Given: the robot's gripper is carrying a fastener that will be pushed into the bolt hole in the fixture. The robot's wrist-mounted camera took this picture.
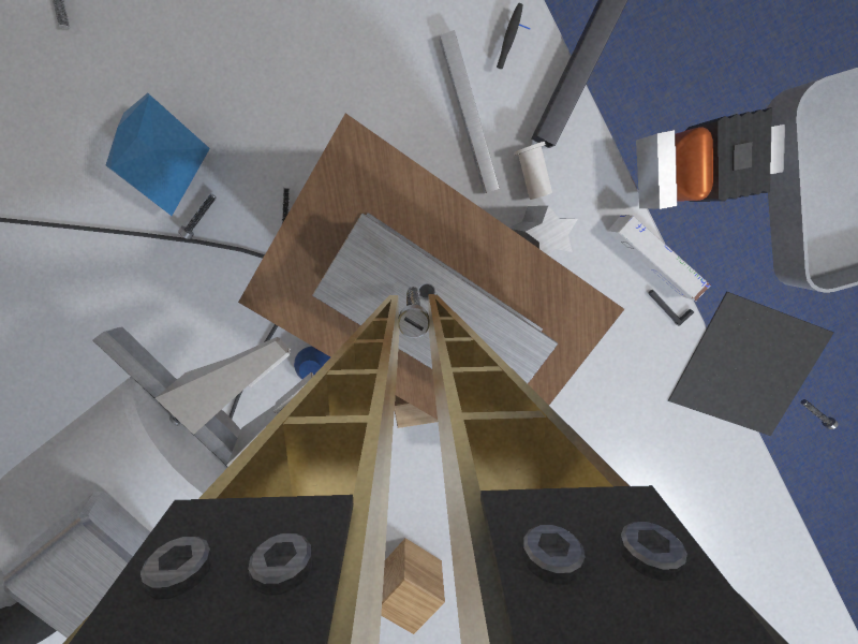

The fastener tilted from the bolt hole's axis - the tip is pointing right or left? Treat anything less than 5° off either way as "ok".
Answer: ok

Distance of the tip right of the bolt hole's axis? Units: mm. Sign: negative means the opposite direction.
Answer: -5

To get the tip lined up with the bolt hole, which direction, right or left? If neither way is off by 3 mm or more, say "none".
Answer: Right

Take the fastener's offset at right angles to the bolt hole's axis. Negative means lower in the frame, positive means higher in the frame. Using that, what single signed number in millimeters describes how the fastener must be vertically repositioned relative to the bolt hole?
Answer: -2 mm

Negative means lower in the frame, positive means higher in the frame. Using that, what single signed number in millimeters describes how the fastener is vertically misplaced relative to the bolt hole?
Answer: +2 mm

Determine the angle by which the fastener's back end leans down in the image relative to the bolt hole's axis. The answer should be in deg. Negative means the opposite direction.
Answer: 4

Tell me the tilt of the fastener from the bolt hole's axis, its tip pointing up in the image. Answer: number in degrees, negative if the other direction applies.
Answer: 4
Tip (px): [413, 292]
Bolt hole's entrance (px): [426, 292]
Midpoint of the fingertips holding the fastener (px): [413, 314]

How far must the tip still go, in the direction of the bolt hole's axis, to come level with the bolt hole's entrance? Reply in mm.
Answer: Unclear when looking along the axis: probably 6 to 24 mm. A side view would settle it.
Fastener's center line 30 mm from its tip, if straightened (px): [413, 311]
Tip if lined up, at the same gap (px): [427, 297]
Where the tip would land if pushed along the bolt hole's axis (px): [413, 287]
